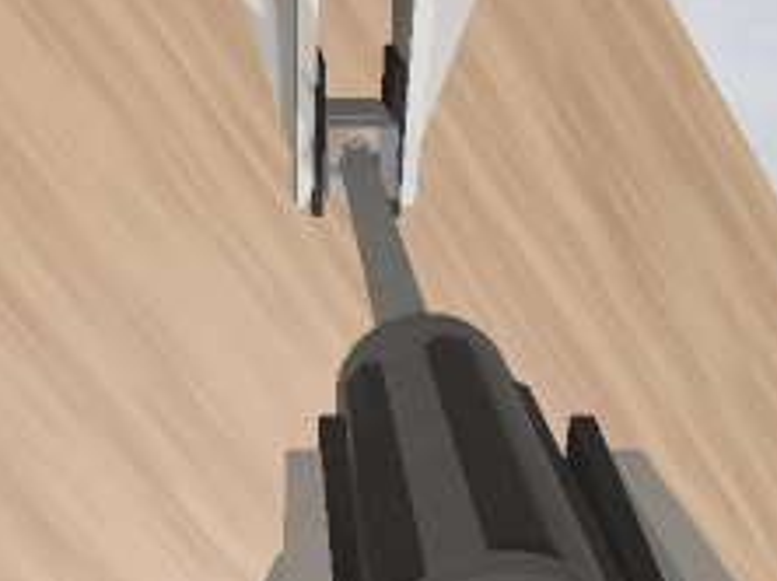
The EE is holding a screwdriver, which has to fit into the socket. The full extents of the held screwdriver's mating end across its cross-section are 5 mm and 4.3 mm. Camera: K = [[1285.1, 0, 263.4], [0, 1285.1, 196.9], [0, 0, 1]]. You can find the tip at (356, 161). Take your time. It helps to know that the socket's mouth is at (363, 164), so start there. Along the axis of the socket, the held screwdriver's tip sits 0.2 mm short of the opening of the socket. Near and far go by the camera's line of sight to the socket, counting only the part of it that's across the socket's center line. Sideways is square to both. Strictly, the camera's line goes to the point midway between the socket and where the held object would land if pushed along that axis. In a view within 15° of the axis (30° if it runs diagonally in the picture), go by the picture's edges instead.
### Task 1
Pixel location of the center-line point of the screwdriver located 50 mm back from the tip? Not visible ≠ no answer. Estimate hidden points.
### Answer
(387, 269)
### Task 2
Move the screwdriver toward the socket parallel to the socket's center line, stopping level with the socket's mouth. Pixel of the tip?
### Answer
(356, 161)
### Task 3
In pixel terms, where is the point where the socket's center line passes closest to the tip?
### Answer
(363, 164)
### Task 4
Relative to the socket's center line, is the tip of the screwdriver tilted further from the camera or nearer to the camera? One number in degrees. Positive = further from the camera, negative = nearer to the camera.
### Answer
2
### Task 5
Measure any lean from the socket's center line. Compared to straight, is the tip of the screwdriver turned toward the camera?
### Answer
No
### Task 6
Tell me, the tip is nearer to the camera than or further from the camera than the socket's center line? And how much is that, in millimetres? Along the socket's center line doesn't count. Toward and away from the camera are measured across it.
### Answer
Nearer, 1 mm
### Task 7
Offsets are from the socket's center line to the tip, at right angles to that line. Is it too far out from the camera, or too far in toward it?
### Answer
Too far in toward the camera, 1 mm.
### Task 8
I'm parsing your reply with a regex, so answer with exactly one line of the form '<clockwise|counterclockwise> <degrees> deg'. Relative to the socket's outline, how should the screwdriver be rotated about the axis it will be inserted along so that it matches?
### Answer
counterclockwise 15 deg
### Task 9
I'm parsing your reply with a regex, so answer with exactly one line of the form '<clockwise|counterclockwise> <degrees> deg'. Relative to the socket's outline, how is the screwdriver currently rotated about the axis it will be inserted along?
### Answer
clockwise 15 deg
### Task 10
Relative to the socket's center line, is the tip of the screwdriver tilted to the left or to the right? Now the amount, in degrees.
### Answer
Right, 2°
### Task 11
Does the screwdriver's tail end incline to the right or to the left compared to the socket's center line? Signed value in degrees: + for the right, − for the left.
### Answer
-2
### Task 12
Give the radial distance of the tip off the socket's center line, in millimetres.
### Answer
1 mm
